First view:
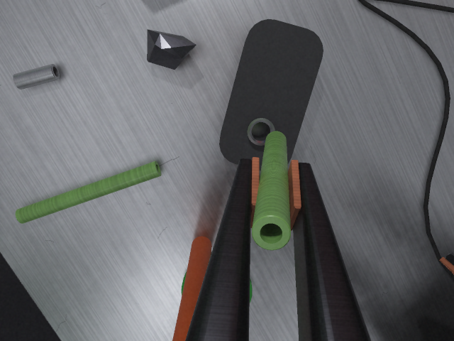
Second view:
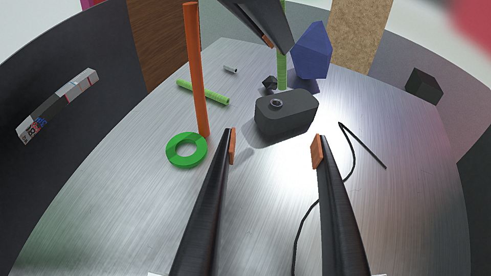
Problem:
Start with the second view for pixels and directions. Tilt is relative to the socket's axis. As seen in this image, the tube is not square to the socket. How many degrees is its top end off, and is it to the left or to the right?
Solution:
9 degrees, to the left
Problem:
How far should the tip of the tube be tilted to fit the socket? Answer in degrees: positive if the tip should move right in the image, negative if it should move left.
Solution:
-9°
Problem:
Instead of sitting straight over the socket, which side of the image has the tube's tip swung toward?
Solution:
Right
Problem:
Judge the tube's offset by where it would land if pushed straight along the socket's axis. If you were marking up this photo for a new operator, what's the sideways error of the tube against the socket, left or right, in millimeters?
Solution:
Right, 3.2 mm
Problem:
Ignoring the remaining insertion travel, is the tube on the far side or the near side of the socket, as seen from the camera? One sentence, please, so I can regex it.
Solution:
It is on the near side.
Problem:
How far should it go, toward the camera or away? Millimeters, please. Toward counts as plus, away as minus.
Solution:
-4.2 mm
